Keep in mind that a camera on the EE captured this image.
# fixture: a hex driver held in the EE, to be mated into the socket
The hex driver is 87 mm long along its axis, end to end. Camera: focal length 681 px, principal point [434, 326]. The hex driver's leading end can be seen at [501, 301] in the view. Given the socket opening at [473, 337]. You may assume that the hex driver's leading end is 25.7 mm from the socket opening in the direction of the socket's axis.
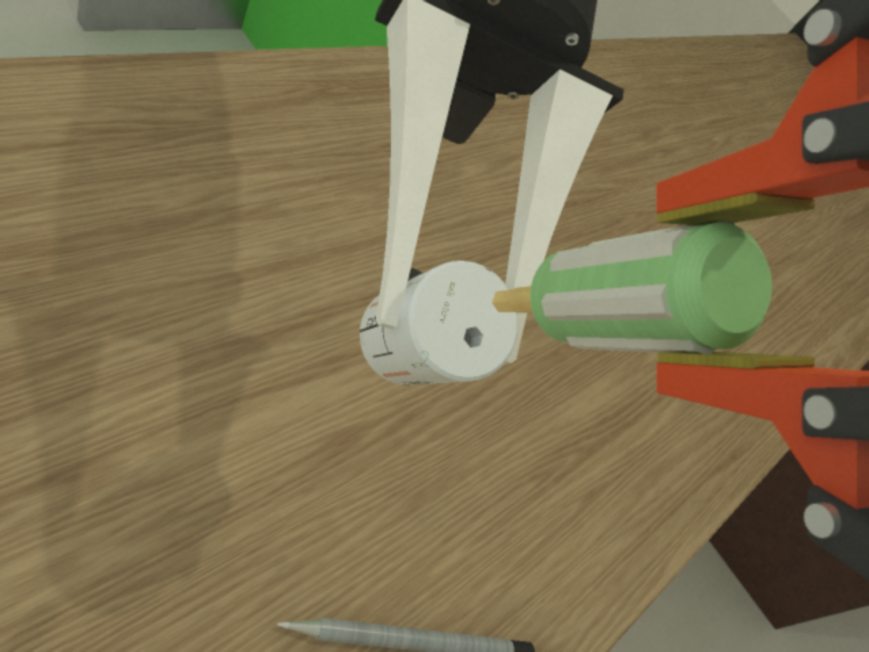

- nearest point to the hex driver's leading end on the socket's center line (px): [511, 329]
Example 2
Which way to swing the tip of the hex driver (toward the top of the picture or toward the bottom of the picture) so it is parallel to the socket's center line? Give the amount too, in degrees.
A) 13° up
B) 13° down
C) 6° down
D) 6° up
C
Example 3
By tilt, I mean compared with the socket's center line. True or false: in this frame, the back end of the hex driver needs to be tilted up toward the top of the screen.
True
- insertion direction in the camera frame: [-0.39, 0.10, 0.92]
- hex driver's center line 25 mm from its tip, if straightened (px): [547, 288]
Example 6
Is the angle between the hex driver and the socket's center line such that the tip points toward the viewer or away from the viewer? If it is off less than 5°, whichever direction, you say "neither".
neither
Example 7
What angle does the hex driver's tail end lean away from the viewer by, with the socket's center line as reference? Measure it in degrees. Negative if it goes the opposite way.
-1
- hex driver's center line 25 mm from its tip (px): [547, 298]
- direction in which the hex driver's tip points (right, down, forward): [-0.39, 0.00, 0.92]
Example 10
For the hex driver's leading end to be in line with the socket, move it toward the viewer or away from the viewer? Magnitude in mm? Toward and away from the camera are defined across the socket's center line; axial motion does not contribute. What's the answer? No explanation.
0.9 mm away
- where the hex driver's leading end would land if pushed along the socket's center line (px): [464, 312]
